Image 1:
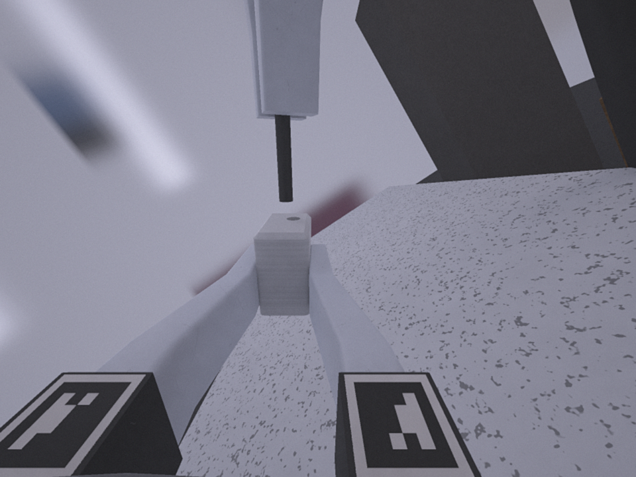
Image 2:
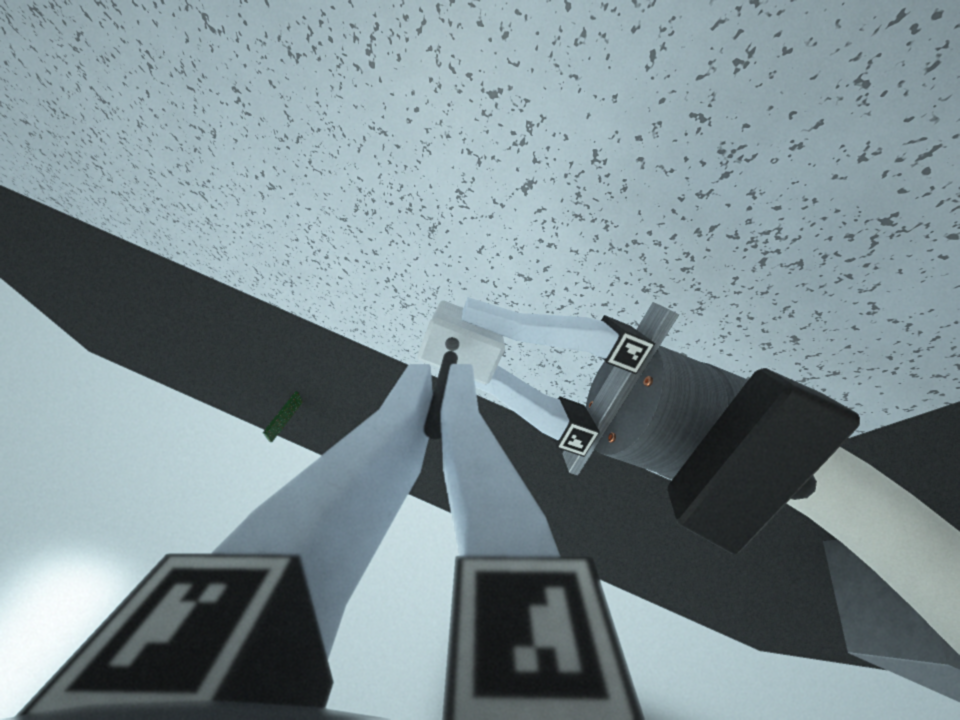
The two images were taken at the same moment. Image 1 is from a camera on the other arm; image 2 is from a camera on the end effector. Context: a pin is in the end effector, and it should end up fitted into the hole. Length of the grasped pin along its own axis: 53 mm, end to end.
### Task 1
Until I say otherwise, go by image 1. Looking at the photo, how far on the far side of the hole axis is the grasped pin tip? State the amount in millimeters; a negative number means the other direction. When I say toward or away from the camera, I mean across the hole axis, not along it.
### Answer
-0.7

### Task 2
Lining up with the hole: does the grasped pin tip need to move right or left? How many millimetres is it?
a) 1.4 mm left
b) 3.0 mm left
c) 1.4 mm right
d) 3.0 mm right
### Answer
d

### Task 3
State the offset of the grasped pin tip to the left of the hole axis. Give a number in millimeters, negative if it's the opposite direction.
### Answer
3.0
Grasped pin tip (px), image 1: (286, 201)
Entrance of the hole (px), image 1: (293, 218)
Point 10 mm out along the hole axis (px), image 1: (292, 196)
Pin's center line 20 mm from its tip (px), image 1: (284, 152)
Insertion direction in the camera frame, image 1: [0.00, 0.94, 0.33]
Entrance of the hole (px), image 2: (452, 344)
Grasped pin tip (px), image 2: (450, 357)
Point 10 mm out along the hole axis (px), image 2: (450, 352)
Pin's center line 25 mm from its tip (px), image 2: (444, 384)
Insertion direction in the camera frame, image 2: [0.02, -0.37, 0.93]
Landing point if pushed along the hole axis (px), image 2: (452, 350)
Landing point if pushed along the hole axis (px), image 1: (286, 219)

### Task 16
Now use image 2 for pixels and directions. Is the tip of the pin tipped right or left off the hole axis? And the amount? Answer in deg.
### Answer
0°
